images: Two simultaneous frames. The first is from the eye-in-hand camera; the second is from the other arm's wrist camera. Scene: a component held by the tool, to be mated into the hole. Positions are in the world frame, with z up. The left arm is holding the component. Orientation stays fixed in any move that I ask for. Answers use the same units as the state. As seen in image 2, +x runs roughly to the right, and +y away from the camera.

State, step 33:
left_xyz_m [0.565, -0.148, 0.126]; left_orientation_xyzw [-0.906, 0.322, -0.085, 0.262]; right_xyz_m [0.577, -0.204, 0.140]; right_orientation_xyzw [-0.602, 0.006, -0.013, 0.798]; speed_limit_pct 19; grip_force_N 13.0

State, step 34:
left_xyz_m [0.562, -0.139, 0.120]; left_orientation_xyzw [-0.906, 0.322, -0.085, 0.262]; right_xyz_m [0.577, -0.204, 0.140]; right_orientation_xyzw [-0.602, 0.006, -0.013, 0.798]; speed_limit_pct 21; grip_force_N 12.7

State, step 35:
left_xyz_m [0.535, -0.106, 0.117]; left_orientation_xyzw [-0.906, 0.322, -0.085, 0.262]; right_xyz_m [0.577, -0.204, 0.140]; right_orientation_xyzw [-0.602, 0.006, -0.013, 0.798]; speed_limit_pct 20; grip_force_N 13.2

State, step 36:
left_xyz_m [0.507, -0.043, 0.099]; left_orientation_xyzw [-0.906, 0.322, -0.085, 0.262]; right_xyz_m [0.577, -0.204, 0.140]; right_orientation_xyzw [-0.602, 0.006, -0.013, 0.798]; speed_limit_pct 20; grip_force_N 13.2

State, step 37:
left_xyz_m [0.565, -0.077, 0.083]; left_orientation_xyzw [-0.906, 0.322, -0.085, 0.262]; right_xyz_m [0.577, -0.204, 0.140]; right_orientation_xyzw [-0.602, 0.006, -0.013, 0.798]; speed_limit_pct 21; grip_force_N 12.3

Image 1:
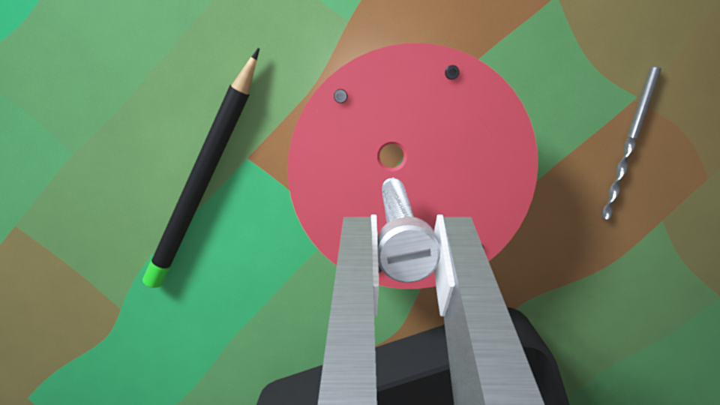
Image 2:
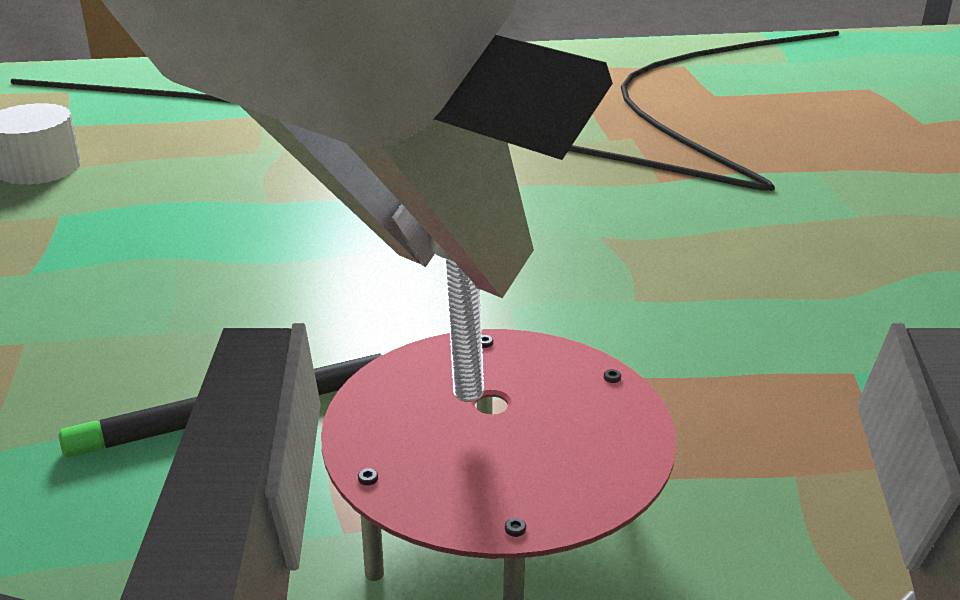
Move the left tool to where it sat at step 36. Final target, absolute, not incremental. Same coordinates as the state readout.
[0.507, -0.043, 0.099]
